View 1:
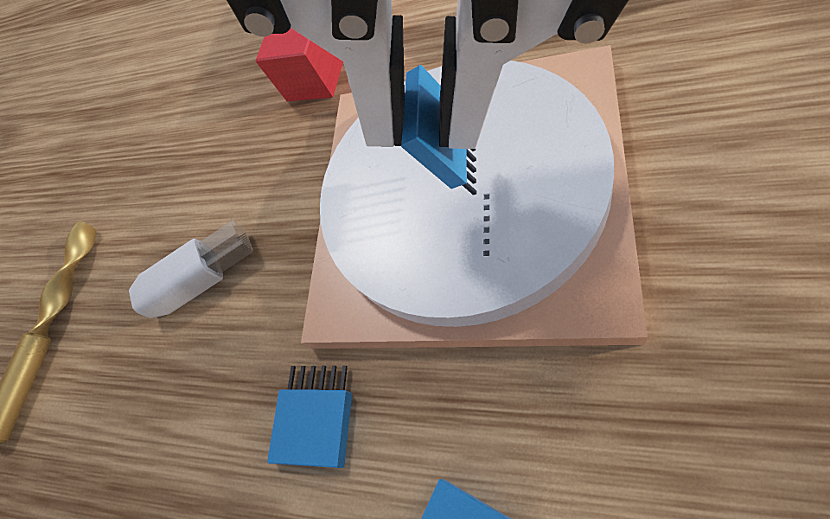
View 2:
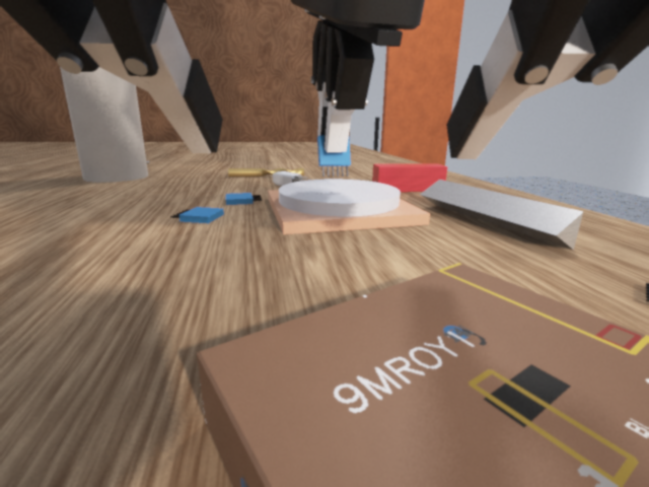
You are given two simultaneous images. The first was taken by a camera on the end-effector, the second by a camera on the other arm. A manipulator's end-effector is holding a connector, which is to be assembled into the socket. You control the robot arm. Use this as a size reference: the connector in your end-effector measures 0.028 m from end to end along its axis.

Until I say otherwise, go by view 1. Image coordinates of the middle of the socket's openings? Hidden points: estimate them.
[486, 224]

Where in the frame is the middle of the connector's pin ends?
[474, 165]

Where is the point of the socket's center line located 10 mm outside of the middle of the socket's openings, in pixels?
[479, 206]

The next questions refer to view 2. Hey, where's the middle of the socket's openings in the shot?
[319, 192]

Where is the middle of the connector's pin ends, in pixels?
[335, 176]

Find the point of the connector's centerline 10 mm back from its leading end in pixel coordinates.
[334, 162]

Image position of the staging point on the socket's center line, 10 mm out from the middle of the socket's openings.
[319, 178]

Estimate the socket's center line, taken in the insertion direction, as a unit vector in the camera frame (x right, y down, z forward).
[-0.01, 0.95, 0.32]

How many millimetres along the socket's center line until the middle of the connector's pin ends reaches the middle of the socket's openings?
11.0 mm

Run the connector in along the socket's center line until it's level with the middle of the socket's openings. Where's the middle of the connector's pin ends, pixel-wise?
[335, 191]

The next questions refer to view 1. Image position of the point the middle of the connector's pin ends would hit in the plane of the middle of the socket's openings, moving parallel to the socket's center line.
[482, 186]

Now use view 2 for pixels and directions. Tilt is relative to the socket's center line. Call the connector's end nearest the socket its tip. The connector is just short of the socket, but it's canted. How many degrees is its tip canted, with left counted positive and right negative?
-4°

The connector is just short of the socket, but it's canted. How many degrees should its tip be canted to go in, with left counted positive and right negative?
+4°

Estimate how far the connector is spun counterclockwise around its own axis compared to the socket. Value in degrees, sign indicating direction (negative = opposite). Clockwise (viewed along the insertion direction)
+2

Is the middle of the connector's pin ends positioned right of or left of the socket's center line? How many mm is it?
11.4 mm right

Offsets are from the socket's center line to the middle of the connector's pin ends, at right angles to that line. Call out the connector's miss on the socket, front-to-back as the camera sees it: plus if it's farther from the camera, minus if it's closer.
+4.2 mm

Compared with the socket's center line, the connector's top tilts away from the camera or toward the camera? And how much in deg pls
19° away

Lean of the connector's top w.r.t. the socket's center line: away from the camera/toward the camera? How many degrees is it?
19° away

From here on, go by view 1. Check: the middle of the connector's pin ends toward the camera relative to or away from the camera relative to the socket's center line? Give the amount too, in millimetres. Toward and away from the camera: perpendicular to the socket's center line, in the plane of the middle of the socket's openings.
11.9 mm away

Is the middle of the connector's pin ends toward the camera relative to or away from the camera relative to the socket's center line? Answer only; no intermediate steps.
away

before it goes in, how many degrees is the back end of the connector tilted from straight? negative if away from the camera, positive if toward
-7°

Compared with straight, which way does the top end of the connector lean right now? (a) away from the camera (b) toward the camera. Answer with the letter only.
a
